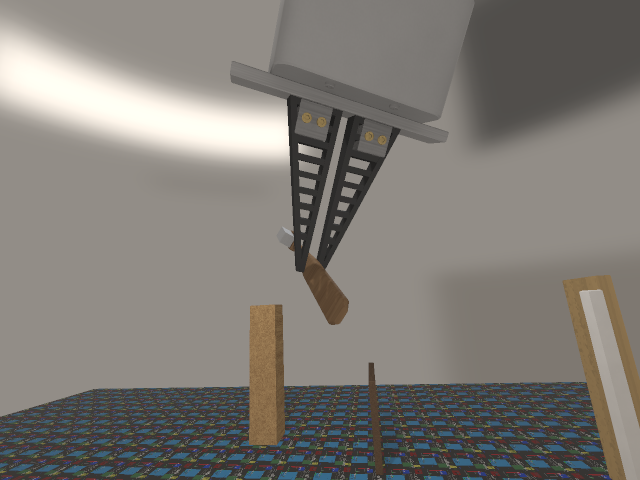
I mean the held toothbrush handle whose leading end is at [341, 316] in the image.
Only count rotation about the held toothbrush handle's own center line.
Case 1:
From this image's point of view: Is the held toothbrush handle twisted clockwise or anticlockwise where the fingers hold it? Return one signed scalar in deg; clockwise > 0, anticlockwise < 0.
19

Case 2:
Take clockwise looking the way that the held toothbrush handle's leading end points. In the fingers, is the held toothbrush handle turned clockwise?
no
